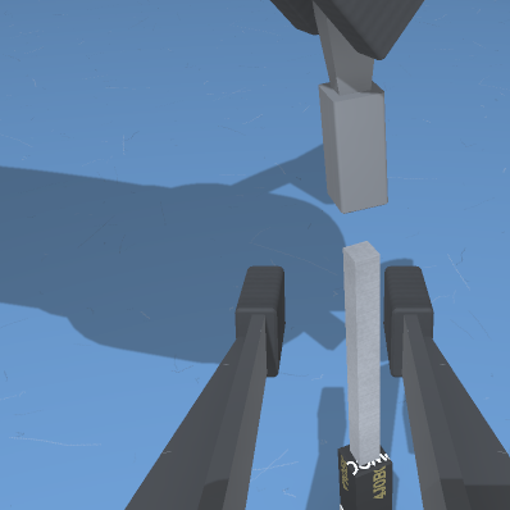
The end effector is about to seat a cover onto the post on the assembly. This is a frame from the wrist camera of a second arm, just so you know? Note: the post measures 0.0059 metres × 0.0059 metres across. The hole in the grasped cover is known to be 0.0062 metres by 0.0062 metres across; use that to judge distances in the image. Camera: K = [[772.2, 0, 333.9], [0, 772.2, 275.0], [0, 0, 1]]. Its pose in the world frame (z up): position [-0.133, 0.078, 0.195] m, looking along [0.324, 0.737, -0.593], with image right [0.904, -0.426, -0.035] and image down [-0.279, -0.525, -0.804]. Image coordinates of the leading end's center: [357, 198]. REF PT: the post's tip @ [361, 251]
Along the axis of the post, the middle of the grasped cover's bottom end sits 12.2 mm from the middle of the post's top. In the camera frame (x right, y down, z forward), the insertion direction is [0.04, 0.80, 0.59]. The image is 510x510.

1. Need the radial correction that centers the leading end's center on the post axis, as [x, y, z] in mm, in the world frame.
[0.0, -1.4, 0.0]

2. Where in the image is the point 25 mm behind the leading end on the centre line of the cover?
[350, 80]

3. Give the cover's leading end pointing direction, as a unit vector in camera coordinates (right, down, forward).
[0.07, 0.82, 0.57]

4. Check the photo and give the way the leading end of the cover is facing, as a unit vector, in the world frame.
[0.02, -0.04, -1.00]

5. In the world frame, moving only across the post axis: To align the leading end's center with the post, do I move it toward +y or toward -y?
-y

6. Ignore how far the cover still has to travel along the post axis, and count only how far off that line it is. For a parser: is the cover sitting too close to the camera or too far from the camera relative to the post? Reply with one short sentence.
It is too far from the camera.

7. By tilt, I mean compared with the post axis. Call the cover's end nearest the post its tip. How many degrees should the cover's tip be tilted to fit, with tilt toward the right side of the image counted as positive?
-2°

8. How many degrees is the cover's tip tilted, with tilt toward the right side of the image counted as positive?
2°

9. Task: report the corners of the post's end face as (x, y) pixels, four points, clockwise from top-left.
[342, 247], [367, 240], [380, 254], [355, 261]

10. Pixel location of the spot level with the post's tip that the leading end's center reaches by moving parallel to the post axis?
[358, 247]

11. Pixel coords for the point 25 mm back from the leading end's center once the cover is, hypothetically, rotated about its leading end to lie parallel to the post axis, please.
[355, 81]

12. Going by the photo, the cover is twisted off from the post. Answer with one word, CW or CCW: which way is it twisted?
CW

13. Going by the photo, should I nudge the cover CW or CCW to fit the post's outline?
Nudge it 7° CCW.

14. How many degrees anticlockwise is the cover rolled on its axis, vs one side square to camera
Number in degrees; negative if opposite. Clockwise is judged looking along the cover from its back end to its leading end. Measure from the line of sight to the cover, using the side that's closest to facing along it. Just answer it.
+18

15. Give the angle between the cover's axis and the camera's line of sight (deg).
61°
